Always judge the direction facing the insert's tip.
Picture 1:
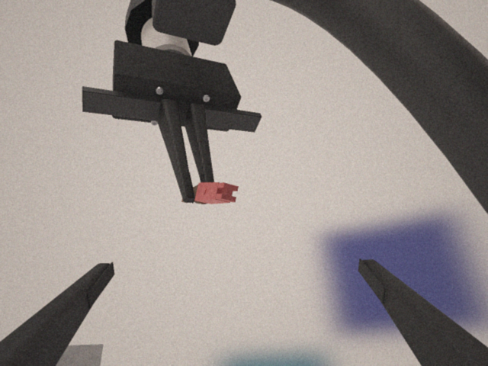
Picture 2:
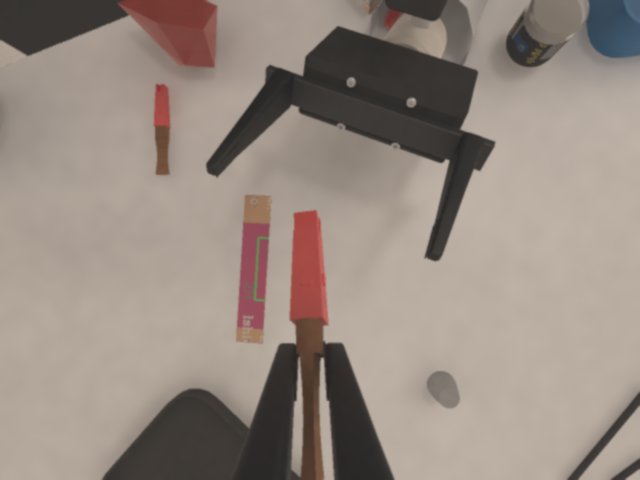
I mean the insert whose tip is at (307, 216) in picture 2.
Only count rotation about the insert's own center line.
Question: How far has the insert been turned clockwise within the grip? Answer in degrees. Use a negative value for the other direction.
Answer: 11.7

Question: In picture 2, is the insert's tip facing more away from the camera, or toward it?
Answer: Away

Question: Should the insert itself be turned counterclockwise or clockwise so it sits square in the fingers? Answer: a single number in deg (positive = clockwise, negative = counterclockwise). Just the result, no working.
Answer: -11.7
